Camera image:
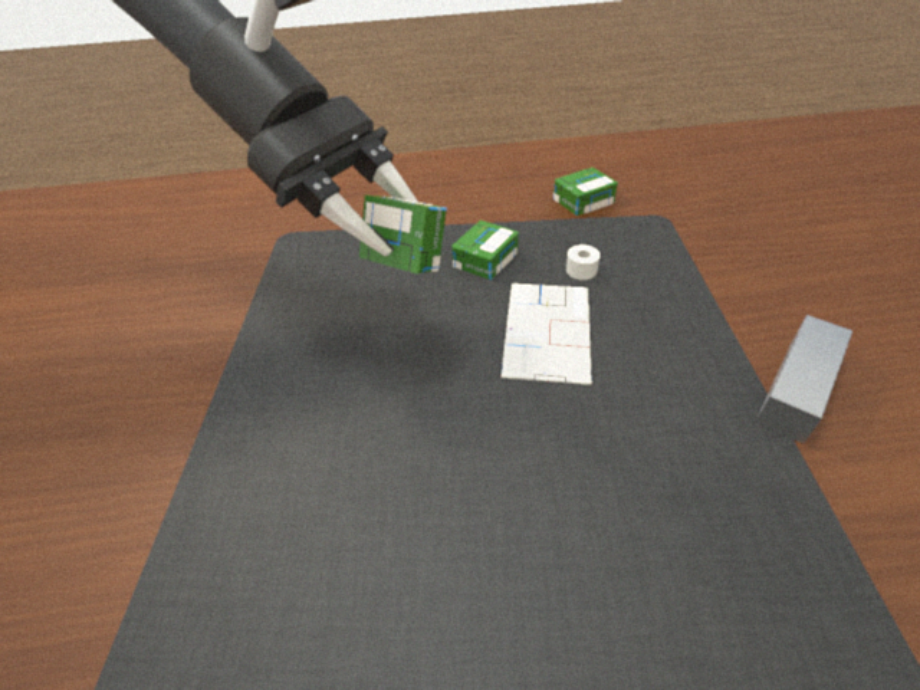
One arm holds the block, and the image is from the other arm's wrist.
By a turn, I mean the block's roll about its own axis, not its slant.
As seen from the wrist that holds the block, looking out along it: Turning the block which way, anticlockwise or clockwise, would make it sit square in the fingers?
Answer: Clockwise
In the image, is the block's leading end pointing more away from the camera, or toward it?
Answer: Toward
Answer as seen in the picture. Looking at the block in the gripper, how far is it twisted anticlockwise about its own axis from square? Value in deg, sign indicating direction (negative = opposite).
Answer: -28
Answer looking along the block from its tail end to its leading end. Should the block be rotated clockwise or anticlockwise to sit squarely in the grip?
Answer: Clockwise
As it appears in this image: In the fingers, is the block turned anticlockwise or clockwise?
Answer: Clockwise
